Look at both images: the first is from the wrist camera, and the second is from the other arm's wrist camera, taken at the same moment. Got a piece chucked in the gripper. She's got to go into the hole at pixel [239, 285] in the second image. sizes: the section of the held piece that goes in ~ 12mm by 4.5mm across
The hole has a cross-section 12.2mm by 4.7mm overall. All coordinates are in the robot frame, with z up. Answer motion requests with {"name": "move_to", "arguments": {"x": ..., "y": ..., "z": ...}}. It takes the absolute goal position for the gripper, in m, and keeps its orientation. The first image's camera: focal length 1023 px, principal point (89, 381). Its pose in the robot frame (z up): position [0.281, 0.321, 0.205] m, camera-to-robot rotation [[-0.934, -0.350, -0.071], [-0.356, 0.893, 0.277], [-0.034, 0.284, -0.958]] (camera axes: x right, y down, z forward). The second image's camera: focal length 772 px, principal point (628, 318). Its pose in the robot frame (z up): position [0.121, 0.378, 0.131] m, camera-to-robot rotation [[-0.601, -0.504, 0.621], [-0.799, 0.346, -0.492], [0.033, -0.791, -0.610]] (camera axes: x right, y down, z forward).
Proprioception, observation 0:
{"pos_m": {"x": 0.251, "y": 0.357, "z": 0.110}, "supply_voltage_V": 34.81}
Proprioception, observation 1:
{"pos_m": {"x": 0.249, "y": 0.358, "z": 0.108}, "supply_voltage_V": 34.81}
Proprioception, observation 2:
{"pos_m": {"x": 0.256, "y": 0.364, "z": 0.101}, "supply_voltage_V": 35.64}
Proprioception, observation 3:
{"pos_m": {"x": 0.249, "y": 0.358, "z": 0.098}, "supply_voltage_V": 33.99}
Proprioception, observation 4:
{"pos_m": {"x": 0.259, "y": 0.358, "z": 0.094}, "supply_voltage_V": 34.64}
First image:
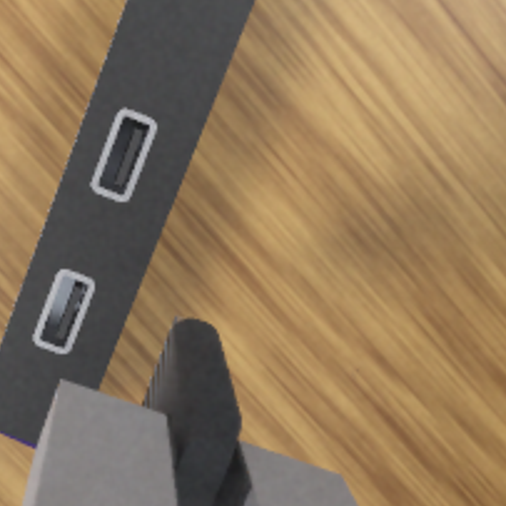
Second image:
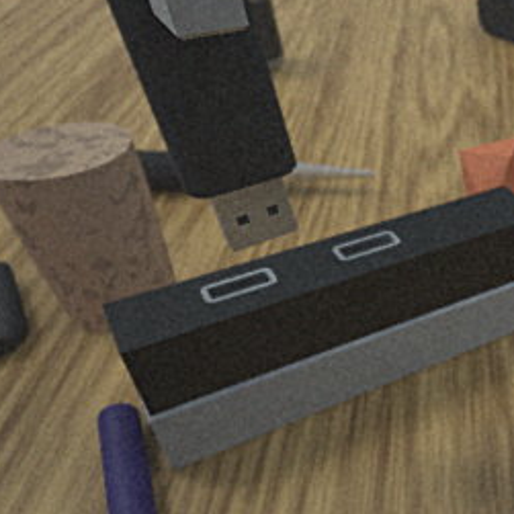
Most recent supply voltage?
34.64 V

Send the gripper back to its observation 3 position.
{"name": "move_to", "arguments": {"x": 0.249, "y": 0.358, "z": 0.098}}

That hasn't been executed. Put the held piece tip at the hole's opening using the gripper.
{"name": "move_to", "arguments": {"x": 0.277, "y": 0.363, "z": 0.074}}

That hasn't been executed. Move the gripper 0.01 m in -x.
{"name": "move_to", "arguments": {"x": 0.249, "y": 0.358, "z": 0.094}}
